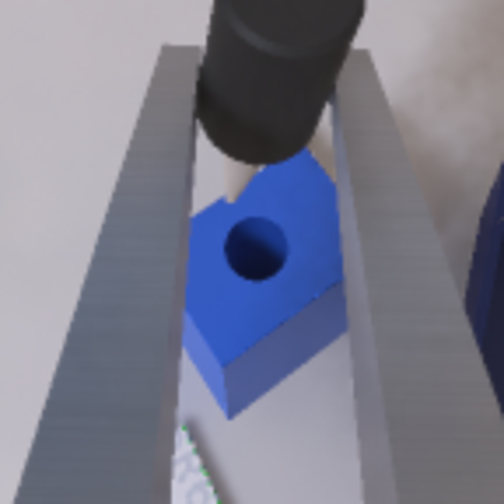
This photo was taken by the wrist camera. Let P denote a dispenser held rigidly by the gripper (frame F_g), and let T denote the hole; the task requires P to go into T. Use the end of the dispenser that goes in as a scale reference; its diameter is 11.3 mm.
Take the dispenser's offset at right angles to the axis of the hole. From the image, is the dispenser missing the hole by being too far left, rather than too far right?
Yes
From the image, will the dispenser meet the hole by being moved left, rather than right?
No
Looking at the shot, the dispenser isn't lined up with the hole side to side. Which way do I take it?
Right
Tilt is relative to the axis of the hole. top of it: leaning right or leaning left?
right
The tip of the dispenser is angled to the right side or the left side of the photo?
It is angled to the left side.
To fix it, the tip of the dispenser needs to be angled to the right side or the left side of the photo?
It needs to be angled to the right side.
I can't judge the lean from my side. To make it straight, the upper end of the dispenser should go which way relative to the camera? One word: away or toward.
away
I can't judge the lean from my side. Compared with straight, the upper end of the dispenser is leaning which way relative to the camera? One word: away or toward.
toward
